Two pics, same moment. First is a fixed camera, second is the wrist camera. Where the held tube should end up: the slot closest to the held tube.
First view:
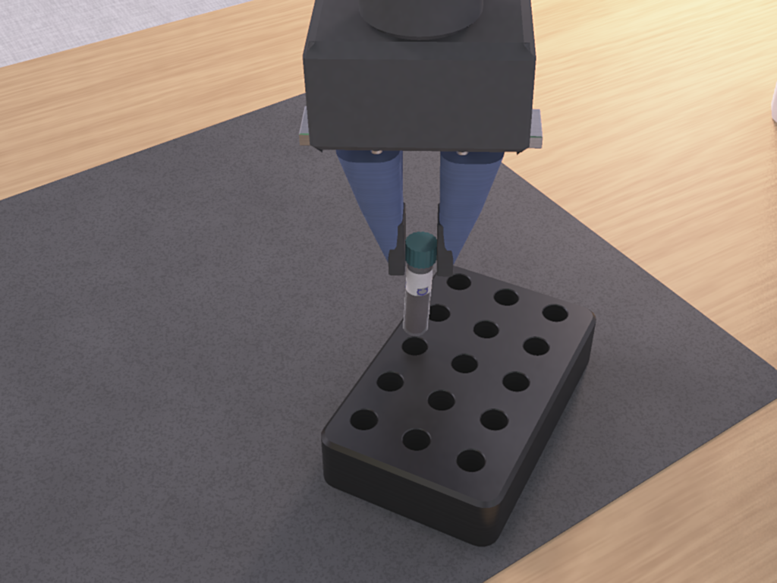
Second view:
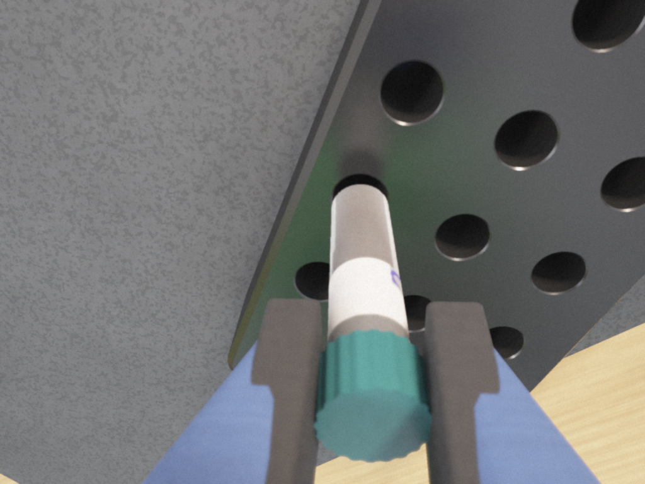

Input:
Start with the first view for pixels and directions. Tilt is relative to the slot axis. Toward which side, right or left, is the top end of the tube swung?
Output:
right

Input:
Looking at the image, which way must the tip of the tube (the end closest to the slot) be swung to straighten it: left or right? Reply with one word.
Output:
right

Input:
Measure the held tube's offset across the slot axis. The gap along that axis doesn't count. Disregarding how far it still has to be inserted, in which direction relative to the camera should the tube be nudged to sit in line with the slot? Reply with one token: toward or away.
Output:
toward
